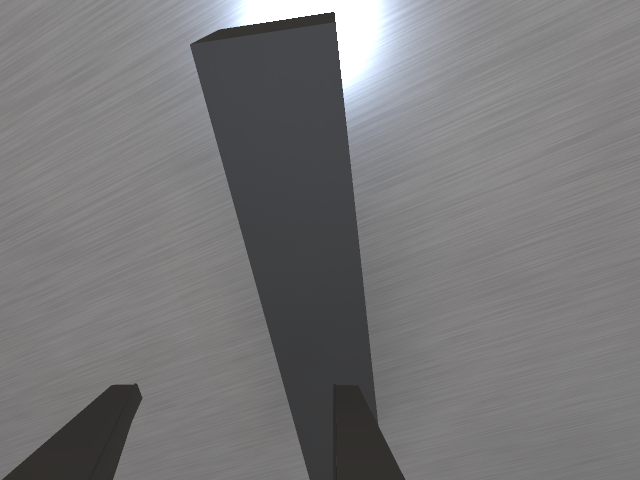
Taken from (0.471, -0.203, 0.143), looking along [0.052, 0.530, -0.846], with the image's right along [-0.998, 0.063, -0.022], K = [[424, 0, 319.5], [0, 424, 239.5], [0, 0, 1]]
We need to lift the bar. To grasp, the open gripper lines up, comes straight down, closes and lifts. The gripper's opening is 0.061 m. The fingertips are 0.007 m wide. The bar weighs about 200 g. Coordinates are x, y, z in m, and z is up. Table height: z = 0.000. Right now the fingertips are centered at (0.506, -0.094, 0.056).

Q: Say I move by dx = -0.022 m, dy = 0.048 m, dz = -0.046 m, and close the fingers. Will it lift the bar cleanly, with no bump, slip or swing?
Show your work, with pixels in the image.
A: Open fingertips: (253, 373) and (384, 373)
Their height above the table: 0.010 m
Way in: clear.
The fingers overlap it by 0.022 m from their tips.
Width at the pads: 0.035 m
Once gripped, the pads press on it head-on.
Weight: about 200 g
Center of mass: (319, 304), 0.048 m horizontally from the middle of where it's gripped
The pads can hold that.
Answer: Yes
